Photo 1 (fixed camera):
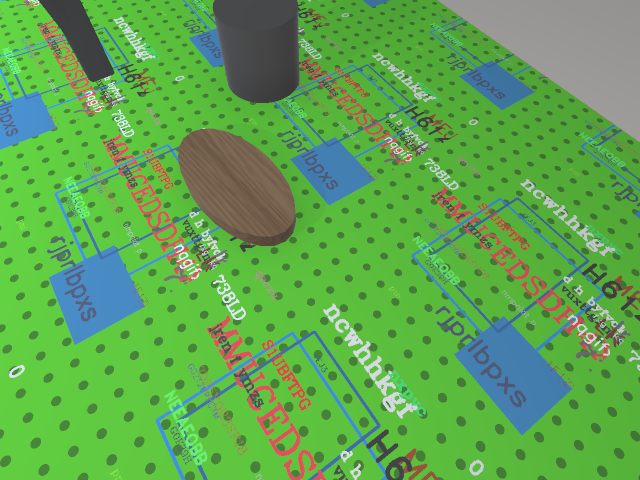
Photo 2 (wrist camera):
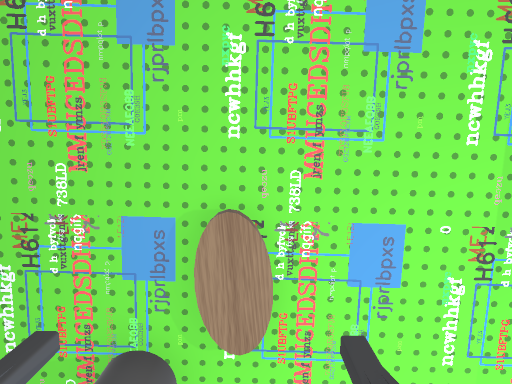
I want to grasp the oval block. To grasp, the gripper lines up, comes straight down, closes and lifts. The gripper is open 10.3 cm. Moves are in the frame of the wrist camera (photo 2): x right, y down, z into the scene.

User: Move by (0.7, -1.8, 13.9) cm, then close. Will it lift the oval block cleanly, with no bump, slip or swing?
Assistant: Yes.

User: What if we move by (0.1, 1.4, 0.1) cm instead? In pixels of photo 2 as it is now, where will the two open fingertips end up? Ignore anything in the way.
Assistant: (65, 376) and (343, 380)
